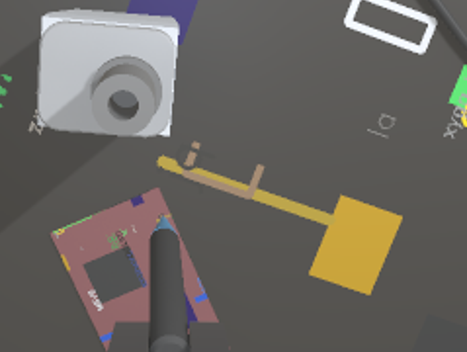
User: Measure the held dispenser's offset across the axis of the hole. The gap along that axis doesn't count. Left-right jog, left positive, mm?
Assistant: 14.2 mm
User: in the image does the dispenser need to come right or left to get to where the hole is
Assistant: left
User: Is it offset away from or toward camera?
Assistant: Away
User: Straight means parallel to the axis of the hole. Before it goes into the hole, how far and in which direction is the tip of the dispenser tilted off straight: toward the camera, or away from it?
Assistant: 2° away from the camera
